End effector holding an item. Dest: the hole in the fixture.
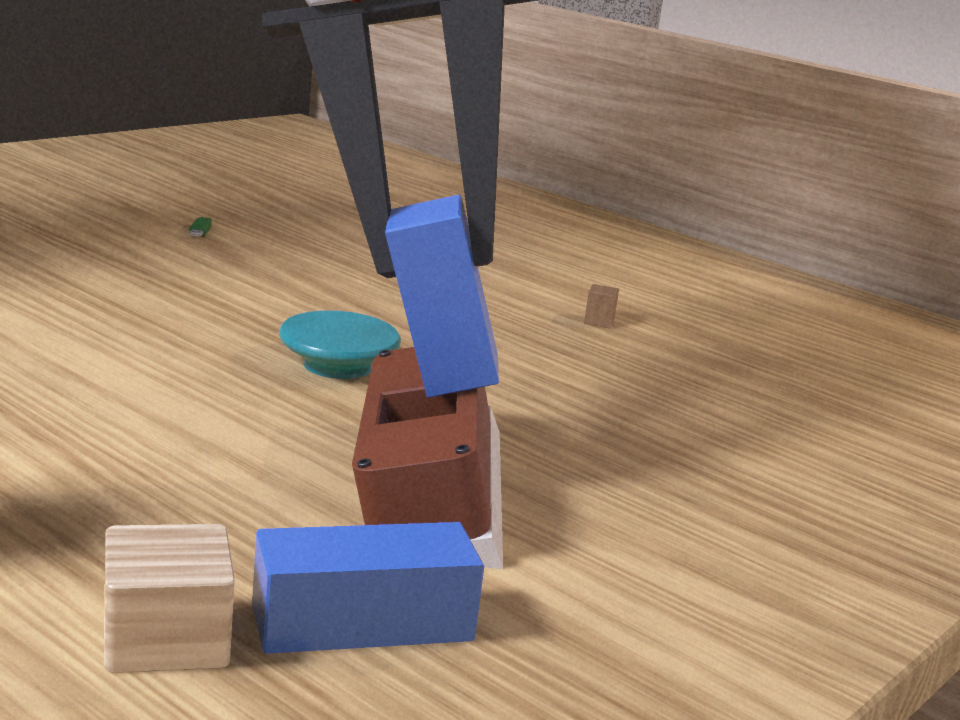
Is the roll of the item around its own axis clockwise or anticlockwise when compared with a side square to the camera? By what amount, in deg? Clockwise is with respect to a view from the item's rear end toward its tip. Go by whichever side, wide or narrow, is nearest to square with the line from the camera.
6 deg clockwise

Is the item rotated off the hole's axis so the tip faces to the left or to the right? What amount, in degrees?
3 deg right

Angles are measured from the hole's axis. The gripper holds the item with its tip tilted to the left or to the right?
The tip is tilted to the right.

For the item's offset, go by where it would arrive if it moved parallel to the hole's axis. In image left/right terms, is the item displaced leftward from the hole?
No

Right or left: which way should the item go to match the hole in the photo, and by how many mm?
Left, 21.0 mm

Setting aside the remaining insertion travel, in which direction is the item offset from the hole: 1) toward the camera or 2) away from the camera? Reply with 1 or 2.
2

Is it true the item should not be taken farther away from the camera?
Yes

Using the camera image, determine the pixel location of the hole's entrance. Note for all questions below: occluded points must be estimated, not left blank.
(418, 402)

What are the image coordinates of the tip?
(463, 377)

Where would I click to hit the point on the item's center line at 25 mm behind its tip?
(450, 324)

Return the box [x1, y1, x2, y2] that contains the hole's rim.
[377, 382, 457, 423]

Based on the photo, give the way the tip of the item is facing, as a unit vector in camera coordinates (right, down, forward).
[0.21, 0.90, 0.38]

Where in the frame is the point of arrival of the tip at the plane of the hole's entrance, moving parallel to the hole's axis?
(464, 382)

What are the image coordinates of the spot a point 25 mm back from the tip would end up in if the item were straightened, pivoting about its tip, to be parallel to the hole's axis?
(454, 323)
